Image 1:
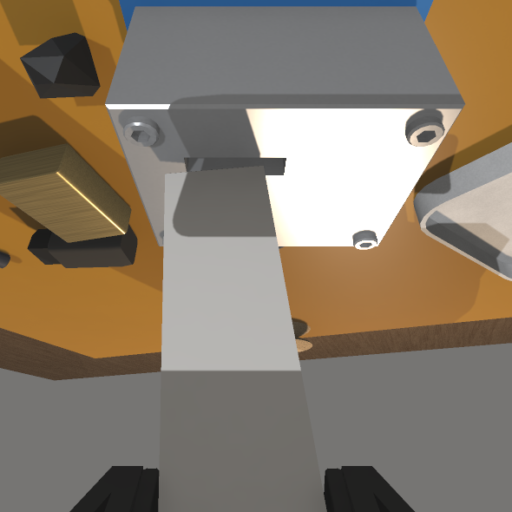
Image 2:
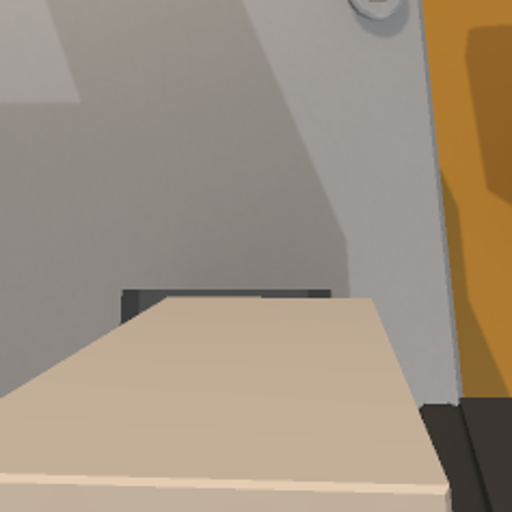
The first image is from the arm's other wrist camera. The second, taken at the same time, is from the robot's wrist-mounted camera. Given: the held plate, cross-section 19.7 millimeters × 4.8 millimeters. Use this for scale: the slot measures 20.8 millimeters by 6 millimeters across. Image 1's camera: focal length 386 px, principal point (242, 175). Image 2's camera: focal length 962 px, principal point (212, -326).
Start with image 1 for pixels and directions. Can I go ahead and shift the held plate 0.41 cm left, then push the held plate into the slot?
No. That move goes the wrong way. Tilt the held plate's back end 6° left, pivoting on its tip. Shift the held plate 0.41 cm right. Then slide it straight in.
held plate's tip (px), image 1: (215, 176)
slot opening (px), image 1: (235, 166)
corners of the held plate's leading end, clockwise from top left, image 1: (165, 173), (263, 164), (262, 179), (168, 187)
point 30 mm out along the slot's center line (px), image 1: (233, 312)
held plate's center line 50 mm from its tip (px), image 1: (240, 489)
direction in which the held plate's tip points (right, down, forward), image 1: [-0.11, -0.78, 0.61]
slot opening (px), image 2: (226, 325)
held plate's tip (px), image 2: (269, 327)
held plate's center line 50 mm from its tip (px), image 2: (215, 444)
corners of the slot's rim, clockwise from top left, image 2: (121, 289), (331, 289), (334, 363), (118, 363)
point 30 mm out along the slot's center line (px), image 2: (232, 366)
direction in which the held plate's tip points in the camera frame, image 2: [0.11, 0.48, 0.87]
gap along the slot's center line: 0.25 cm
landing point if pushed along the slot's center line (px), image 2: (268, 325)
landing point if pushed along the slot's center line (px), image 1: (215, 166)
